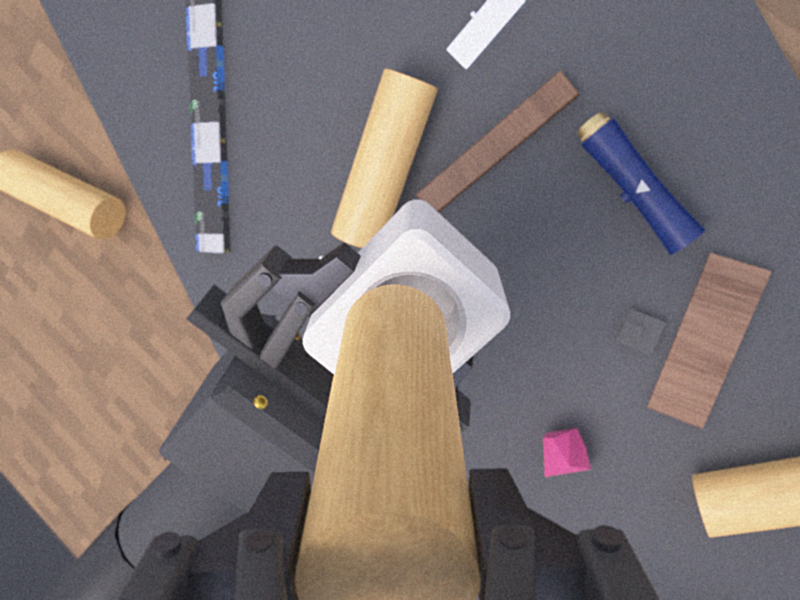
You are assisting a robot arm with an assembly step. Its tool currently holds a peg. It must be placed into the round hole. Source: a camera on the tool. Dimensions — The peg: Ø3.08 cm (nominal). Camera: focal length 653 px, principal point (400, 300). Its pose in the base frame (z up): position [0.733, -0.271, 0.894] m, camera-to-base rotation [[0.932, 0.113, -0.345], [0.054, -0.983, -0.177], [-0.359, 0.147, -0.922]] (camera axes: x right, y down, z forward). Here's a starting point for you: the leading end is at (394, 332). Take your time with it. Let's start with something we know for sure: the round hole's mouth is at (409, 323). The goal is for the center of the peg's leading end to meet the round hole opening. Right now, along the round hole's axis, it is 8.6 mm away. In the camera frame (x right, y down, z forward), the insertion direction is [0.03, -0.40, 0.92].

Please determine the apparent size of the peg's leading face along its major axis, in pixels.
102 px

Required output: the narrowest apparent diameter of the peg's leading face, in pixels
91 px

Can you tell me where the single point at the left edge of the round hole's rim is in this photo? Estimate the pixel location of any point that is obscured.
(360, 321)

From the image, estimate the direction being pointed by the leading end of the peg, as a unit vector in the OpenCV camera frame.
[0.01, -0.40, 0.92]

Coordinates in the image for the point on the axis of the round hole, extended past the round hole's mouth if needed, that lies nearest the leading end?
(409, 336)

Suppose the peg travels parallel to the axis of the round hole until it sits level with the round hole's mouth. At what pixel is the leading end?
(395, 319)

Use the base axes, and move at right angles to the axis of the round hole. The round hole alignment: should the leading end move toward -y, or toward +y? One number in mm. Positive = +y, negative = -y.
-1.1

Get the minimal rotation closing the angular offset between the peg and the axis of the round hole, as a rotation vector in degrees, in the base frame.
[0, -1, 0]

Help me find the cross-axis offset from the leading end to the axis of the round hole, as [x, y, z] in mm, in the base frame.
[4.1, -1.1, -1.8]

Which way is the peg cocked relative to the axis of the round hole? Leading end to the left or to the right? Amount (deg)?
left, 1°

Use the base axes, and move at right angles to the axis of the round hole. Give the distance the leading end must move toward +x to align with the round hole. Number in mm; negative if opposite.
4.1

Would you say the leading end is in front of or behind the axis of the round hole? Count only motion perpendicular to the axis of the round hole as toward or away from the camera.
in front
